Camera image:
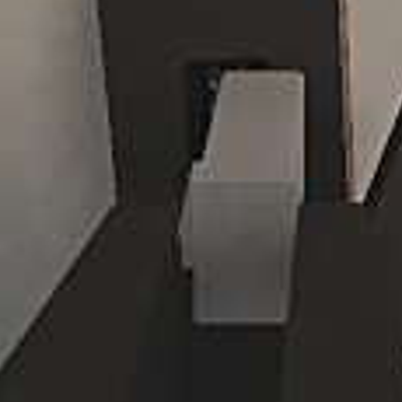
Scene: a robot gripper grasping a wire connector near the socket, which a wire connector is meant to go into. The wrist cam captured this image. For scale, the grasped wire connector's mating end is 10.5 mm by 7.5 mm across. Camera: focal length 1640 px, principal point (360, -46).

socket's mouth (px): (228, 114)
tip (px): (263, 124)
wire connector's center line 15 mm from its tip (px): (253, 195)
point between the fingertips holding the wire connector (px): (242, 237)
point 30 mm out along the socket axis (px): (227, 285)
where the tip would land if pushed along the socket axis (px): (263, 121)
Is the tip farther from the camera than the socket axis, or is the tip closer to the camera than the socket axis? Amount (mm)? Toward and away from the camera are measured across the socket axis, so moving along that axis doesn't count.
0.8 mm farther
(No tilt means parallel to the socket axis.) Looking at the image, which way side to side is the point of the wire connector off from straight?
Right
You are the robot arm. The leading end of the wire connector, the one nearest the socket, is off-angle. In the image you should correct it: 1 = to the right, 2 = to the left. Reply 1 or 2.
2
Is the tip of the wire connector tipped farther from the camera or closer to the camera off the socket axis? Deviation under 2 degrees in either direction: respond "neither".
farther
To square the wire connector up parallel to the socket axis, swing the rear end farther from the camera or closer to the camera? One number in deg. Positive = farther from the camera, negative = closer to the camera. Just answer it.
3
